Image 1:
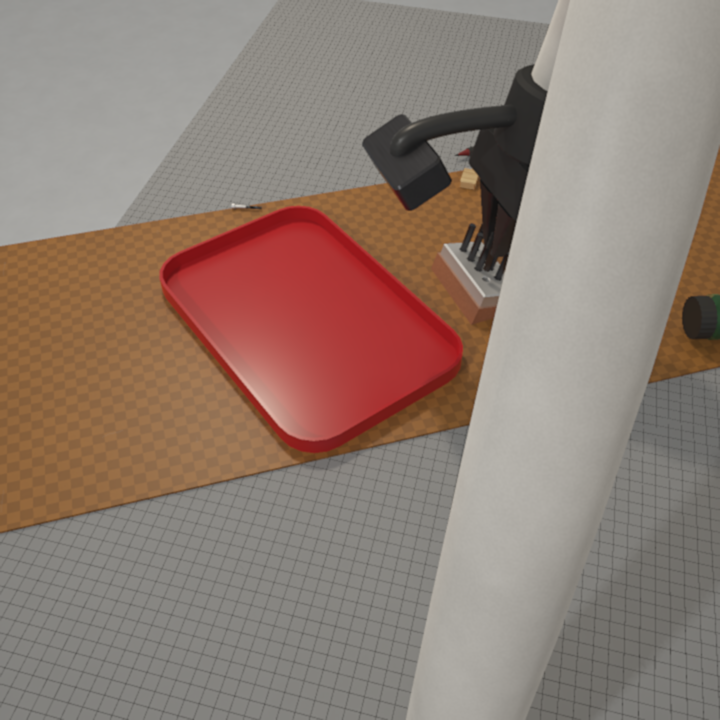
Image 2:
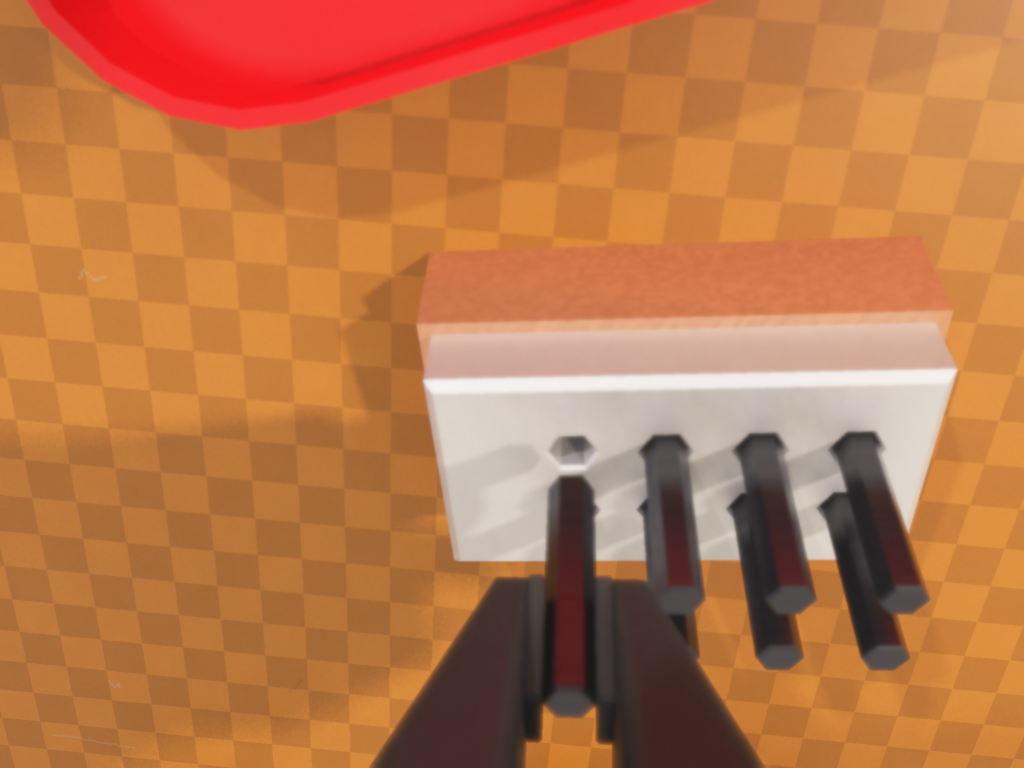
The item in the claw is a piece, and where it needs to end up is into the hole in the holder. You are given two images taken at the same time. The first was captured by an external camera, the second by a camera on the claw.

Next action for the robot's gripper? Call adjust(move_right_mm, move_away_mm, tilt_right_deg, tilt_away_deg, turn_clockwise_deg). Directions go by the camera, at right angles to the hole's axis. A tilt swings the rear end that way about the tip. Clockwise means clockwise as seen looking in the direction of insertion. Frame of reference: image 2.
adjust(0.1, 3.2, 0, 4, -2)
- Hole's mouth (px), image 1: (485, 279)
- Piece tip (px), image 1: (486, 270)
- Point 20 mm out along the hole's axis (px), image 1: (494, 259)
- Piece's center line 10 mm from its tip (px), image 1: (490, 259)
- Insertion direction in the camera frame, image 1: [-0.23, 0.71, 0.66]
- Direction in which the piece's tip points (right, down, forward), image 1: [-0.17, 0.70, 0.69]
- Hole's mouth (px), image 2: (572, 453)
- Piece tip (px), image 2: (571, 487)
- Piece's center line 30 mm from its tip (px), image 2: (569, 688)
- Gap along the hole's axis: 10 mm
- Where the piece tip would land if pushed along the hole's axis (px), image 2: (571, 436)
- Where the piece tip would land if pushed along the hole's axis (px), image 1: (482, 279)

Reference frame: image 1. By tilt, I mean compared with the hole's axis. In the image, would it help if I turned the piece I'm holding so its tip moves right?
No

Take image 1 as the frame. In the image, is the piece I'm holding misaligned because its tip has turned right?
Yes
